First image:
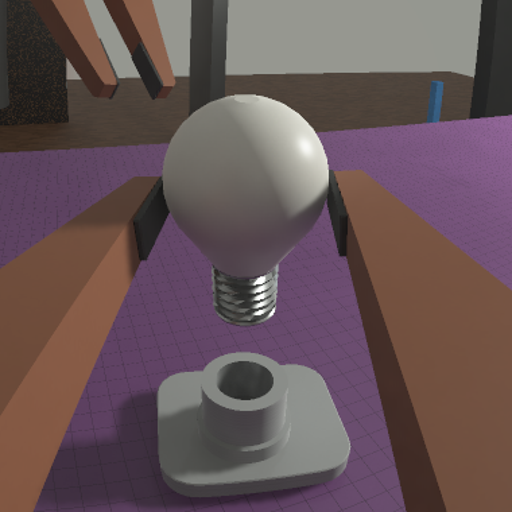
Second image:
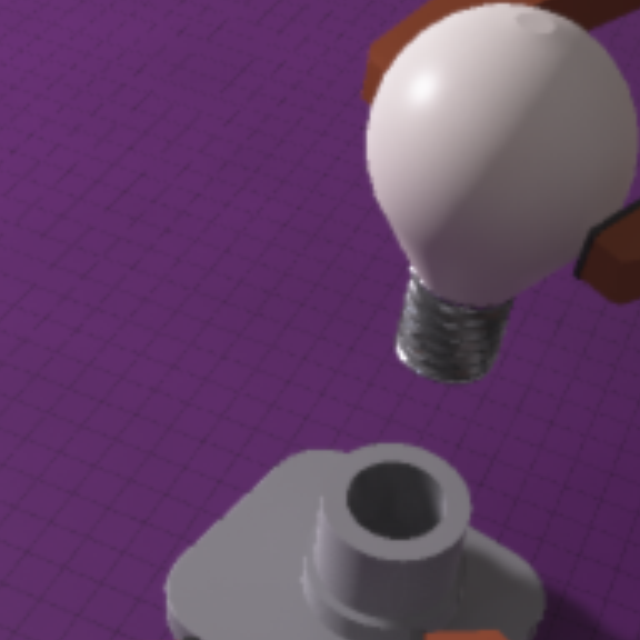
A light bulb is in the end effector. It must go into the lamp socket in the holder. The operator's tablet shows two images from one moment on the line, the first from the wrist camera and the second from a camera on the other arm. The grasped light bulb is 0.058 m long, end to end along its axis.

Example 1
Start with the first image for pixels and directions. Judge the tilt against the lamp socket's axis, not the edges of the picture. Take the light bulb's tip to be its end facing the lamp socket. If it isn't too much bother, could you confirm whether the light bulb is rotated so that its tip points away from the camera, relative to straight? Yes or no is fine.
Yes
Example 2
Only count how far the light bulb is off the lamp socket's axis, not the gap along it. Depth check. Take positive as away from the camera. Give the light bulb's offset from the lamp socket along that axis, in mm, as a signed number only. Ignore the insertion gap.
-6
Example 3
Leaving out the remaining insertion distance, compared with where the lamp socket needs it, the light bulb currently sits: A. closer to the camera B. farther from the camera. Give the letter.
A
